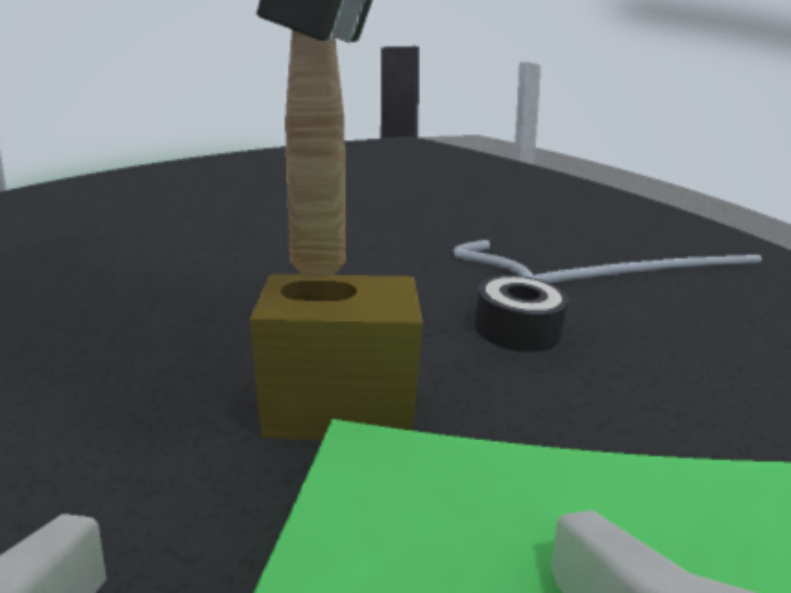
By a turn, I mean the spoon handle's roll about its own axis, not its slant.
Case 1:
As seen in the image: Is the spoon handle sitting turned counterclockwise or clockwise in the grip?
Counterclockwise
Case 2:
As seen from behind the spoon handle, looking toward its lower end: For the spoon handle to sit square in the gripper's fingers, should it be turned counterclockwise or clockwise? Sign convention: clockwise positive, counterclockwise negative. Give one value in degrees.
29.4
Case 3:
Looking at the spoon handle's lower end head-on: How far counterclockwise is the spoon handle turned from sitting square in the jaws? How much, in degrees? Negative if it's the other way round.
-29.4
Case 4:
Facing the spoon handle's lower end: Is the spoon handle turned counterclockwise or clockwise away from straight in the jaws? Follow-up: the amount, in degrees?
Clockwise, 29.4 degrees
